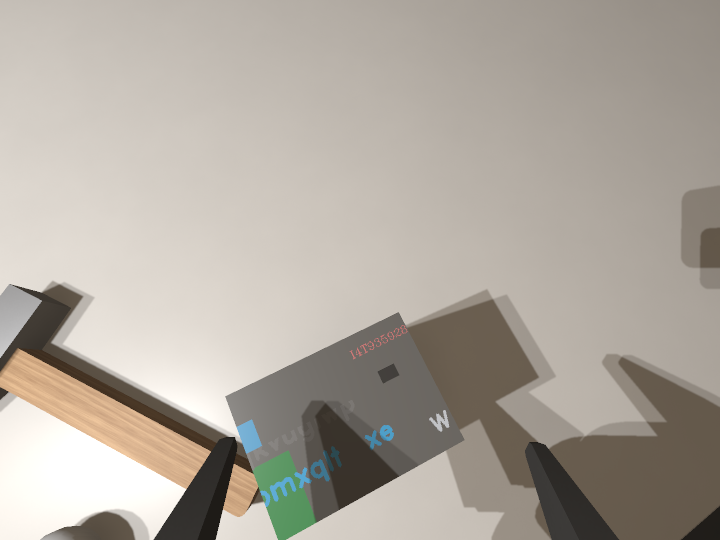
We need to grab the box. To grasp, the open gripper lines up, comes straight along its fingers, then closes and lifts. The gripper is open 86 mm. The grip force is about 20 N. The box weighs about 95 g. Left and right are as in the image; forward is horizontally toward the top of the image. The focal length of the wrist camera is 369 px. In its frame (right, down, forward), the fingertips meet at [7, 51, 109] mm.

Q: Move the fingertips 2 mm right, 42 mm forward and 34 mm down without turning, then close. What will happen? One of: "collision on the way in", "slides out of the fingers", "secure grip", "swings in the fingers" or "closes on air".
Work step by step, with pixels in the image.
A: Open fingertips: [274, 317] and [481, 322]
Their height above the table: 92 mm
Way in: clear.
The fingers overlap it by 10 mm from their tips.
They meet a corner or a slope.
That's too steep for friction to hold.
Answer: slides out of the fingers
